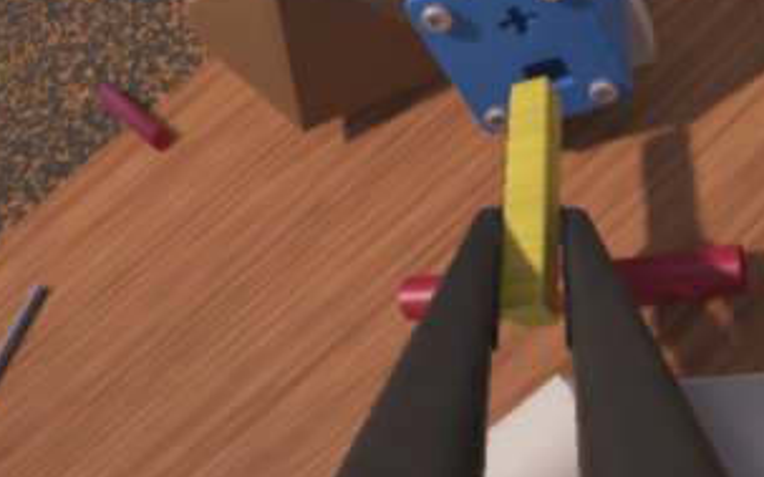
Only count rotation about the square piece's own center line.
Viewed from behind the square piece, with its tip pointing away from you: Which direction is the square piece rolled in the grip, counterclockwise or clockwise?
counterclockwise
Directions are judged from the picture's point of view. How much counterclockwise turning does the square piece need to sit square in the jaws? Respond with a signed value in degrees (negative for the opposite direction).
-23
